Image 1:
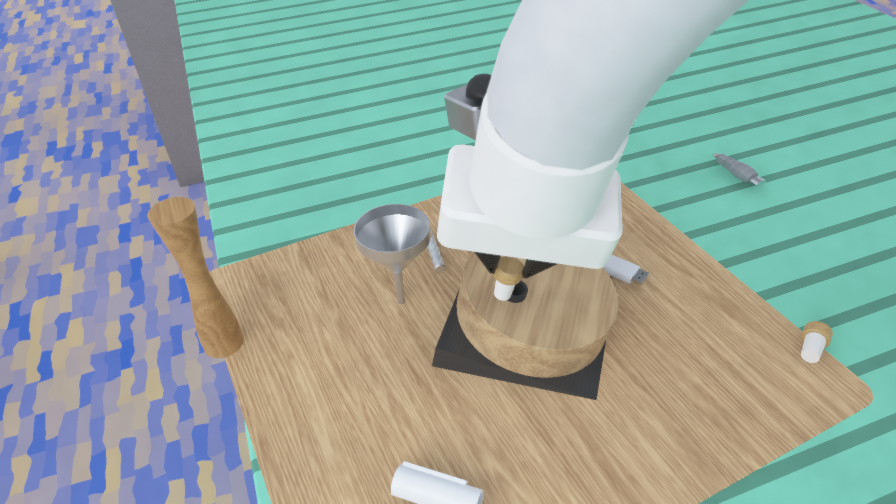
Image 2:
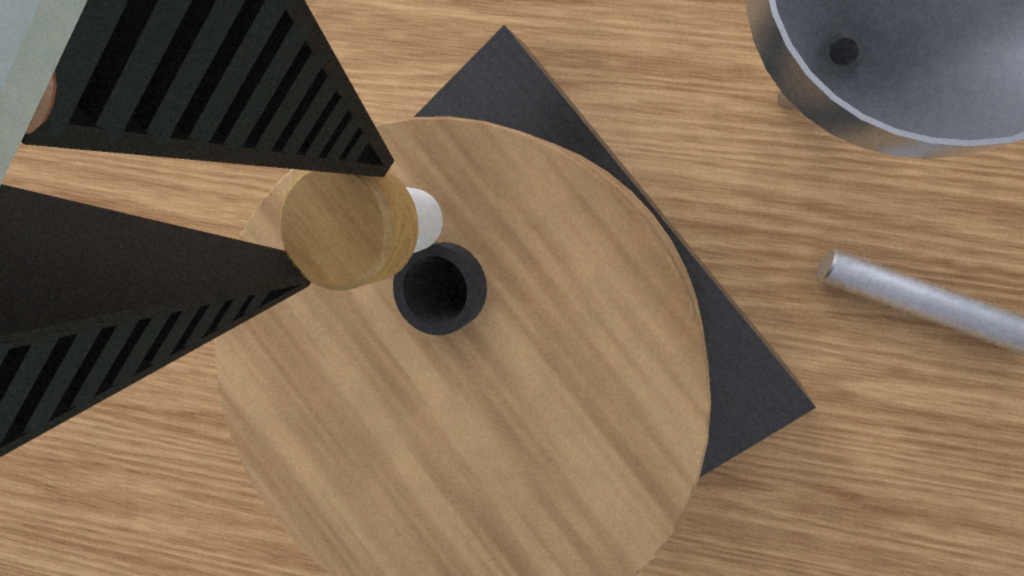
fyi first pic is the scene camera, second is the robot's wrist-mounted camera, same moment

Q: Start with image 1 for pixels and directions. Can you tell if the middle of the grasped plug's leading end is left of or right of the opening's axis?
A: left

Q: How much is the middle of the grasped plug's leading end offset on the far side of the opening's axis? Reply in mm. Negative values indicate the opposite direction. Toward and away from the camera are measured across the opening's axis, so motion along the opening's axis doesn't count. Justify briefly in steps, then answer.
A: Image 1: leading end at [502, 294], opening at [515, 287]
Image 2: leading end at [414, 219], opening at [434, 290]
Let g be the gap along the axis, d the offset away from image 1's camera, and s the offset to the right in image 1
s ≈ -7.5 mm
In image 1 it looks -6.9 mm out along the axis: 0.7 g + 0.71 d + 0.01 s = -6.9
In image 2 it looks -14.4 mm across the axis (down is positive): 0.95 d + 0.32 s = -14.4
Solving: g = 3.1 mm, d = -12.6 mm
Answer: -12.6

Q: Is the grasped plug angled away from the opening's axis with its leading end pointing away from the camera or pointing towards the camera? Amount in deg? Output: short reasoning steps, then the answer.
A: If it were straight, the grasped plug would be seen about 44° from end-on
It's seen about 44° from end-on
Its rear end leans 44 - 44 = 0°
Answer: 0 deg
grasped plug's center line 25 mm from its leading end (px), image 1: [509, 269]
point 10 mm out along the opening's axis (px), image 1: [518, 278]
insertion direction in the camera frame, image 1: [-0.15, 0.71, 0.69]
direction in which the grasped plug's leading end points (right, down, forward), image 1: [-0.14, 0.72, 0.68]
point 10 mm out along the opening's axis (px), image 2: [413, 298]
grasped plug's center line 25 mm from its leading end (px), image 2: [346, 226]
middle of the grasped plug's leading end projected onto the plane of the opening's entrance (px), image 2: [420, 219]
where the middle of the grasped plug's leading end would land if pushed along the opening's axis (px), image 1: [501, 297]
